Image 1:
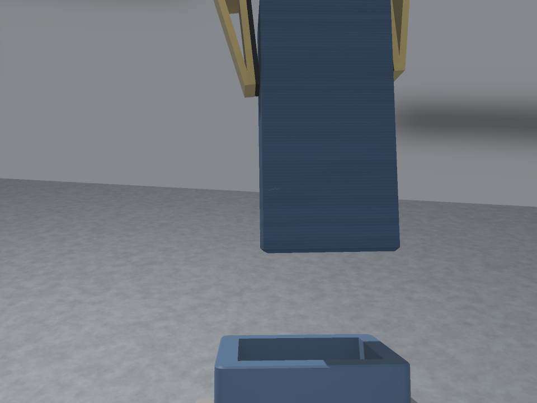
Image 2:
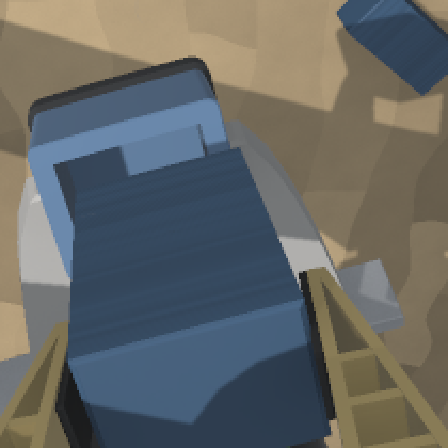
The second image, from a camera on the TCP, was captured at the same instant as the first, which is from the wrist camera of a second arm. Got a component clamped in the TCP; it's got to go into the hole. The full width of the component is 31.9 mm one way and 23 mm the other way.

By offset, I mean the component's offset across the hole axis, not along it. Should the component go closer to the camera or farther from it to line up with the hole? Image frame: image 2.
Farther

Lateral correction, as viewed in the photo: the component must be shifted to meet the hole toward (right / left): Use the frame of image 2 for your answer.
Left

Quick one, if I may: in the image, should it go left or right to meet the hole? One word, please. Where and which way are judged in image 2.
left

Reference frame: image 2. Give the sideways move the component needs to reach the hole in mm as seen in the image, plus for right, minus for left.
-5.2 mm
